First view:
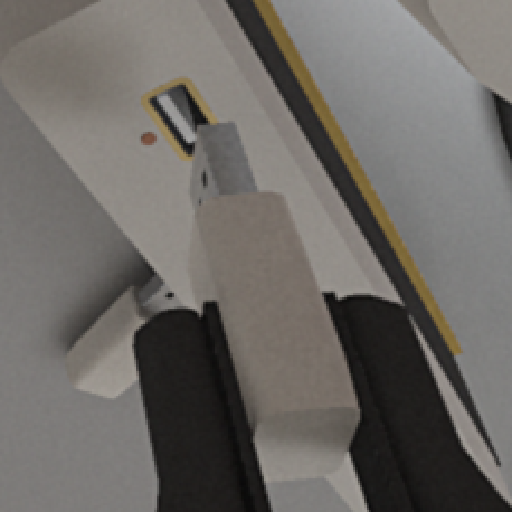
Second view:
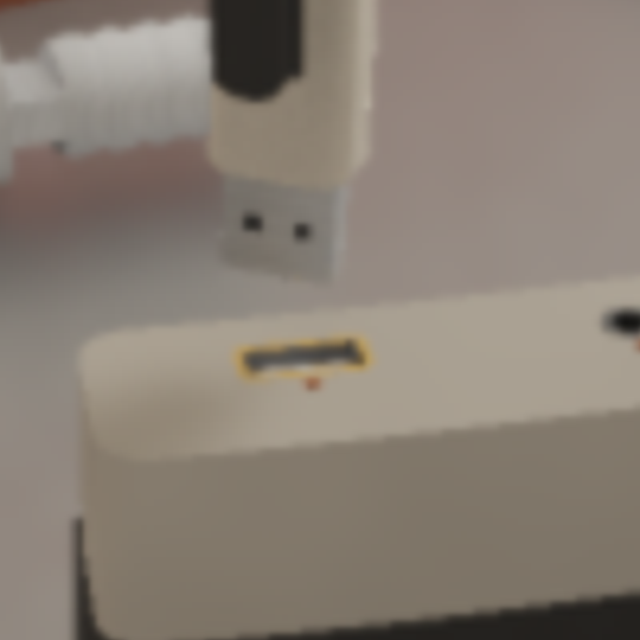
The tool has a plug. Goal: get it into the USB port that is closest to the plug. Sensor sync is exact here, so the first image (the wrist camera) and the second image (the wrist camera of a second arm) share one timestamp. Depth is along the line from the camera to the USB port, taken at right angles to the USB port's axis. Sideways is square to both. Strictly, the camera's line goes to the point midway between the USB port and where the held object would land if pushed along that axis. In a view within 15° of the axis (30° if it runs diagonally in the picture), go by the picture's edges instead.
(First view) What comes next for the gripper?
Swing the plug's rear end 3° closer to the camera, pivoting on its tip. Twist it 28° counterclockwise, as seen from its rear end. Move the plug 2 mm left and 2 mm farther from the camera. Then guide it straight in.
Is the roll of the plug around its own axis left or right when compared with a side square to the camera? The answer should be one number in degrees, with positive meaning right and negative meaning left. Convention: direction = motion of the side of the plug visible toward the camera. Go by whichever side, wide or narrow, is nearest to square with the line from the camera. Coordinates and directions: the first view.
17
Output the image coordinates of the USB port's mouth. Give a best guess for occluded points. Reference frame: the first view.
(185, 120)
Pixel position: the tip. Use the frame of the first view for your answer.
(211, 157)
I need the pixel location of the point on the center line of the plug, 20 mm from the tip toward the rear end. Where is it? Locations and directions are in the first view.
(252, 290)
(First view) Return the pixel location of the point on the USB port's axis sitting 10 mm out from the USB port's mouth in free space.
(200, 175)
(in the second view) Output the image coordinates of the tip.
(281, 267)
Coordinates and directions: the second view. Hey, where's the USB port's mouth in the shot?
(303, 358)
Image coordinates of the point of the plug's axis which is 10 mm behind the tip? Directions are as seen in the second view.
(286, 179)
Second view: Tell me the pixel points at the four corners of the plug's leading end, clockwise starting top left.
(234, 246), (343, 267), (330, 287), (219, 266)
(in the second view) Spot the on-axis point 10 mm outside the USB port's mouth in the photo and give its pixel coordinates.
(304, 273)
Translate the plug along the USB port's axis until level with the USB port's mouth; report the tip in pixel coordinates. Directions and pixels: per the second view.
(280, 348)
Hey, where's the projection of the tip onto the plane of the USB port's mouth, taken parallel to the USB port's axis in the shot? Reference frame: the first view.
(195, 103)
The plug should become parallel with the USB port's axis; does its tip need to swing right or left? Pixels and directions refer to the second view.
right
